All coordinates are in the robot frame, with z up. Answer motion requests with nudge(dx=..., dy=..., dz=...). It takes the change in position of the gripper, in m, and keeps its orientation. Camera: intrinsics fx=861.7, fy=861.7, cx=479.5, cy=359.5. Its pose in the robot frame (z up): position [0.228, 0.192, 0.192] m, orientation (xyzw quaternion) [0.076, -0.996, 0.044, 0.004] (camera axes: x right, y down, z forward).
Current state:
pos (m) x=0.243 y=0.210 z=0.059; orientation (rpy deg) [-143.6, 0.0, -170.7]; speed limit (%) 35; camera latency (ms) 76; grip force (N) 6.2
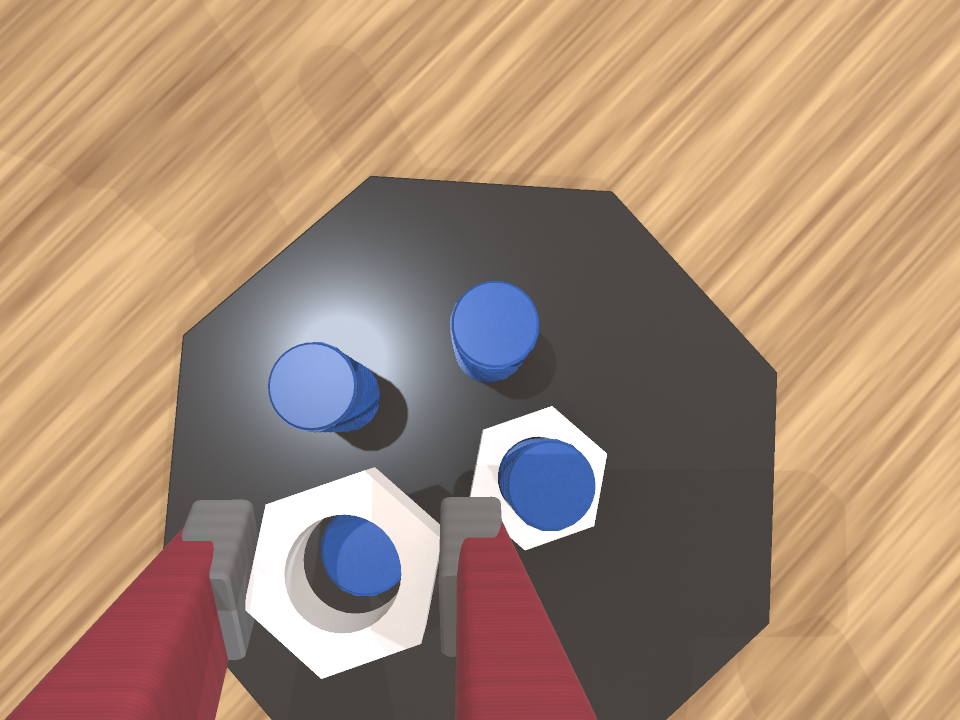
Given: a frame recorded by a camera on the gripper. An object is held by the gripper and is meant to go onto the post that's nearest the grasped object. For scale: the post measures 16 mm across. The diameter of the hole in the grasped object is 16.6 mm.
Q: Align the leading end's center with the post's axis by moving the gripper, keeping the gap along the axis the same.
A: nudge(dx=0.000, dy=0.000, dz=0.000)
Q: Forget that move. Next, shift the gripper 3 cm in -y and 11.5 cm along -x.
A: nudge(dx=-0.115, dy=-0.030, dz=0.000)
